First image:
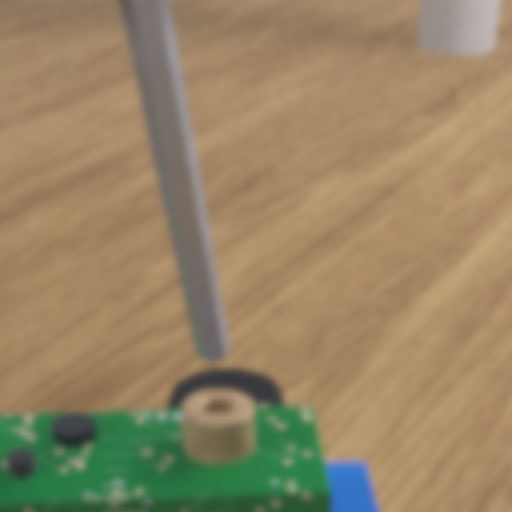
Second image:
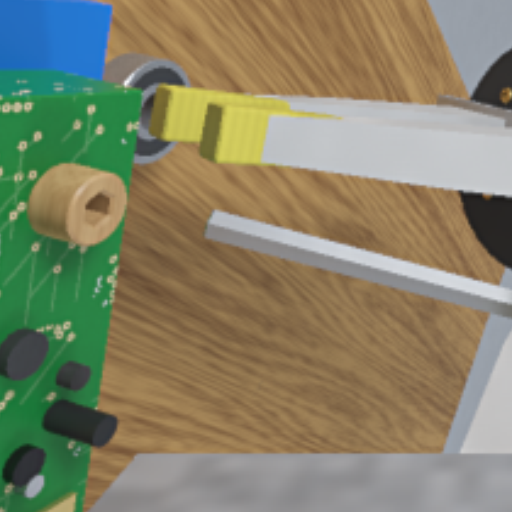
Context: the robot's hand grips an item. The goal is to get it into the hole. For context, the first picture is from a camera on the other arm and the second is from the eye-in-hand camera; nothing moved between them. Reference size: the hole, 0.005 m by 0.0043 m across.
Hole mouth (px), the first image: (218, 404)
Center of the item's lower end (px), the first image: (213, 350)
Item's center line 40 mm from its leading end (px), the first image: (157, 68)
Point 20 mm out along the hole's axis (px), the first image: (214, 269)
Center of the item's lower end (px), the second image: (209, 223)
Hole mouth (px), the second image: (100, 209)
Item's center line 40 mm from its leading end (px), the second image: (476, 295)
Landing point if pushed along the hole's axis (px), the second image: (138, 205)
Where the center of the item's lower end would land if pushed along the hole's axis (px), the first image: (215, 430)
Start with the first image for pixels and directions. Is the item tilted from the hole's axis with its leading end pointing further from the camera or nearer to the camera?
Further
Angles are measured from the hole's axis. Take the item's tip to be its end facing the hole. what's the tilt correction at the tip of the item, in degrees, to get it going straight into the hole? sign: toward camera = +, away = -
+20°
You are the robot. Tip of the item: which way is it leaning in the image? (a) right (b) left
a
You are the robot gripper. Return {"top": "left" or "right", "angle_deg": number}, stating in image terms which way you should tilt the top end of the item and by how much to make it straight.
{"top": "right", "angle_deg": 7}
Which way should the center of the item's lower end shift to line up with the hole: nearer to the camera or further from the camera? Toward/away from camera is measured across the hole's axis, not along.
Further
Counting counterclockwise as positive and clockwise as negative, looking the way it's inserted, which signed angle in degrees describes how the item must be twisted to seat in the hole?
-9°
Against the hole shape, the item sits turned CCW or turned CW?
CCW
